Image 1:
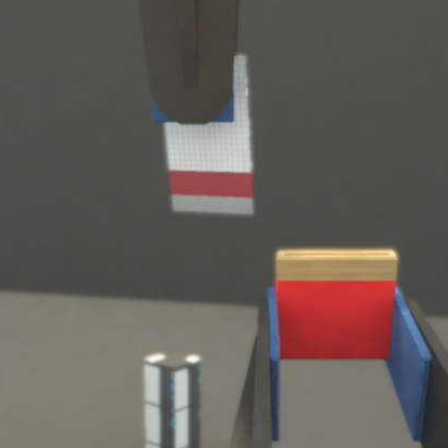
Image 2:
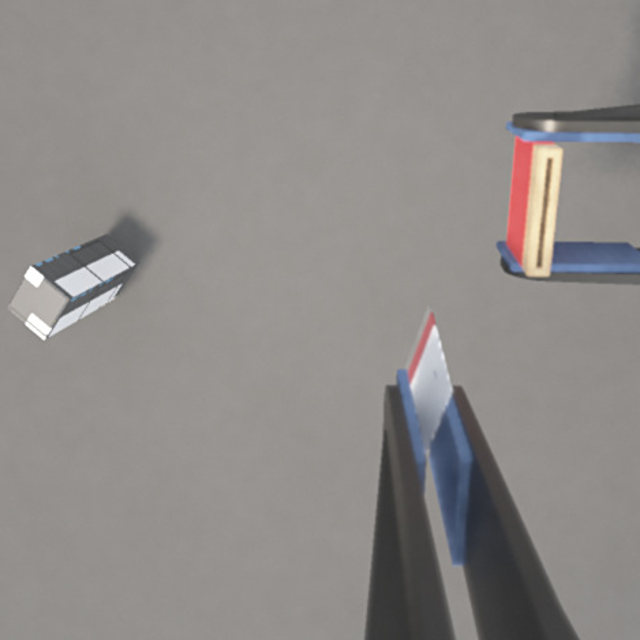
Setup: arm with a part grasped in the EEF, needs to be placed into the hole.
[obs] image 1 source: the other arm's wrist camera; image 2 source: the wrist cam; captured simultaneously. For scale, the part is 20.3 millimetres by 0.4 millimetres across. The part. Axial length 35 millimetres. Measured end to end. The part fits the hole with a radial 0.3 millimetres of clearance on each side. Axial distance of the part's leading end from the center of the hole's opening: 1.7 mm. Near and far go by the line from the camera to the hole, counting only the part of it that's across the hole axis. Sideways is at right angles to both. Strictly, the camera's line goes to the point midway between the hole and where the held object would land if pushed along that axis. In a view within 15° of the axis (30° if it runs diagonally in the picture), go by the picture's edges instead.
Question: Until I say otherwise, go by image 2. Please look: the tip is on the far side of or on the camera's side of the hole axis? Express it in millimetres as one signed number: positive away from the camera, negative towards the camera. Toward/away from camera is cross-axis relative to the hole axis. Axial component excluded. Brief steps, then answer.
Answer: Image 2: tip at (412, 349), hole at (544, 214)
Image 1: tip at (212, 212), hole at (336, 253)
Let g be the gap along the axis, d the offset away from image 2's camera, and s the offset to the right in image 2
s ≈ -33.0 mm
In image 2 it looks 1.9 mm out along the axis: 0.32 g + 0.89 d + 0.33 s = 1.9
In image 1 it looks 8.5 mm out along the axis: 0.94 g - 0.19 d - 0.29 s = 8.5
Solving: g = 1.6 mm, d = 13.8 mm
Answer: 13.8

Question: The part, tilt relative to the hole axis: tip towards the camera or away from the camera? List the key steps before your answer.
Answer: If it were straight, the part would be seen about 23° from end-on
It's seen about 26° from end-on
Its rear end leans 26 - 23 = 3° away from the camera, so its tip points towards the camera
Answer: towards

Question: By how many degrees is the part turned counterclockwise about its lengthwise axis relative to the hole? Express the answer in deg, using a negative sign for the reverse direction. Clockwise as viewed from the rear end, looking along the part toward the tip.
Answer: -17

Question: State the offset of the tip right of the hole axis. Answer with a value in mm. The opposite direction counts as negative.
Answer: -33.0

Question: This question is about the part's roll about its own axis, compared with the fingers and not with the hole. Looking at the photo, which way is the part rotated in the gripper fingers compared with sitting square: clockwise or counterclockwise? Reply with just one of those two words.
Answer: clockwise

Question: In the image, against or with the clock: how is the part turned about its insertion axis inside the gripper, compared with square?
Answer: with the clock

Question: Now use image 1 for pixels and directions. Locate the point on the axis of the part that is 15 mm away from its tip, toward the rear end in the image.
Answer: (207, 149)

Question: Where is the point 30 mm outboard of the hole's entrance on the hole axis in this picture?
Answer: (343, 102)

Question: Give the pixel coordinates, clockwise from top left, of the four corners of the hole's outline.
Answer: (285, 252), (387, 252), (388, 254), (285, 254)

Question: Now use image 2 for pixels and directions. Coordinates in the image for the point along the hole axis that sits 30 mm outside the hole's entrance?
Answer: (588, 260)

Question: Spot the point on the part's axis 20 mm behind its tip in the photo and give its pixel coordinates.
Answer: (421, 398)

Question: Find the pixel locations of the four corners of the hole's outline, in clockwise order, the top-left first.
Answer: (547, 157), (553, 157), (542, 268), (536, 268)

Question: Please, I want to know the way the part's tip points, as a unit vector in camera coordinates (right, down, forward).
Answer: [0.02, -0.41, 0.91]

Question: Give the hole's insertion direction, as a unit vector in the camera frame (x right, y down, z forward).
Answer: [0.03, -0.36, 0.93]

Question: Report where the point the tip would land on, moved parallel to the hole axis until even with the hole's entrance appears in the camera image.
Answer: (412, 346)

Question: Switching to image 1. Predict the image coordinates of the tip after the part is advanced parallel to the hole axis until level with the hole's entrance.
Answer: (212, 218)

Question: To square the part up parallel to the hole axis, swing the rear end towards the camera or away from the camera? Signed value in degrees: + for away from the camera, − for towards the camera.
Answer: 1
